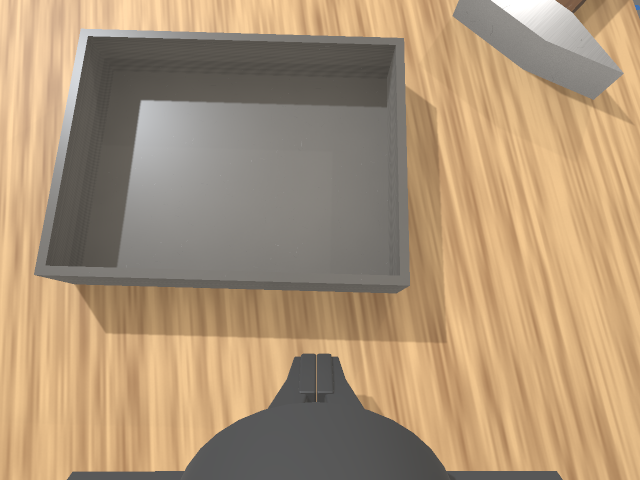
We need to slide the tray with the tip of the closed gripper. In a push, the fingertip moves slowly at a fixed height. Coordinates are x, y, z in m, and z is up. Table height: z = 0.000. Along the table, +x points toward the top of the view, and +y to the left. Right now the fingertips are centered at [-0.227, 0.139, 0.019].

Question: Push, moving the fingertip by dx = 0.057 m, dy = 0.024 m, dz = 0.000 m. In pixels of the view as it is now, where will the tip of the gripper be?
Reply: [262, 238]

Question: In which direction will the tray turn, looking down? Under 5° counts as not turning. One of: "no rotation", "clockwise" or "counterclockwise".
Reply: no rotation

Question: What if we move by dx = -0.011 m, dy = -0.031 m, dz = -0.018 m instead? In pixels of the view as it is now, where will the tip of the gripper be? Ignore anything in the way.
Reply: [385, 395]

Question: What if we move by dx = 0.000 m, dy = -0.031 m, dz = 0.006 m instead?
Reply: [395, 374]

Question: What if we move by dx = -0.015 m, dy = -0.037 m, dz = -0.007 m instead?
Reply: [403, 408]
